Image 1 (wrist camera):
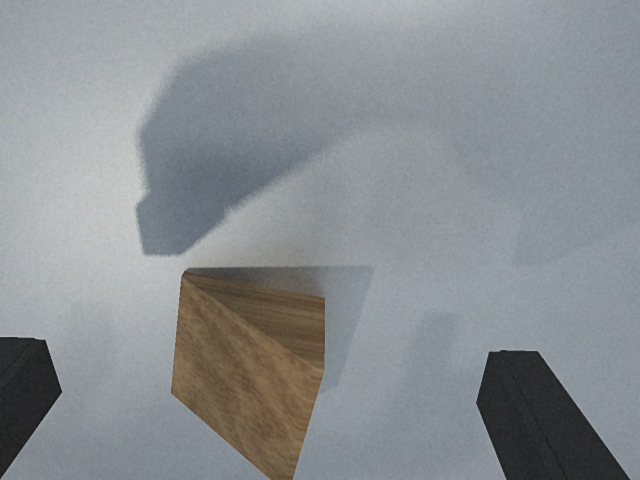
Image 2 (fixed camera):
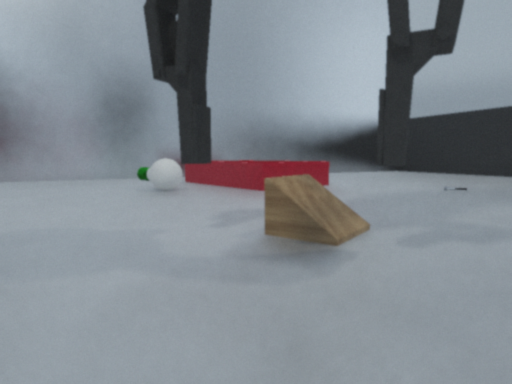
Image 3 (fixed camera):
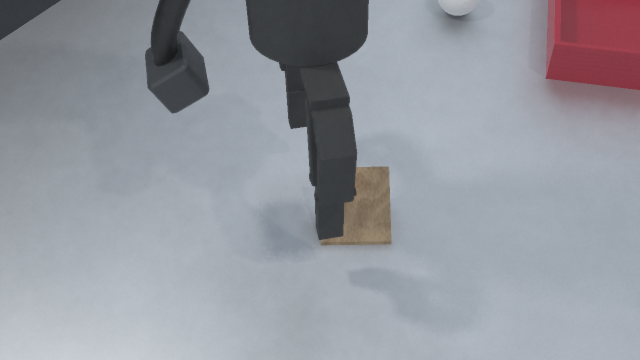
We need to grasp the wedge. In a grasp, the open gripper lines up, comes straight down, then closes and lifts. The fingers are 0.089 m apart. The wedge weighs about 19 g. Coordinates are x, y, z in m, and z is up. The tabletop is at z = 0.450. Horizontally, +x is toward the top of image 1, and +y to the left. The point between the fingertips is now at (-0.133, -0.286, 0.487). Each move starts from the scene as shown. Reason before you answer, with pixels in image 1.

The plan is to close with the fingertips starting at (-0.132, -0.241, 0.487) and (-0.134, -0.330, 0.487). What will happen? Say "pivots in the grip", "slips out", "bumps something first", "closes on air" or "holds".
Open fingertips: (55, 365) and (481, 376)
Their height above the table: 0.037 m
Way in: clear.
Between the pads: nothing. They close 0.007 m short of it.
Answer: closes on air

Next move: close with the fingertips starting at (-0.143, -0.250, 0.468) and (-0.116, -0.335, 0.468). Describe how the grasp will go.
Open fingertips: (141, 345) and (487, 256)
Their height above the table: 0.018 m
Way in: clear.
The fingers overlap it by 0.007 m from their tips.
They meet a corner or a slope.
That's too steep for friction to hold.
Answer: It slips out of the fingers as they lift.
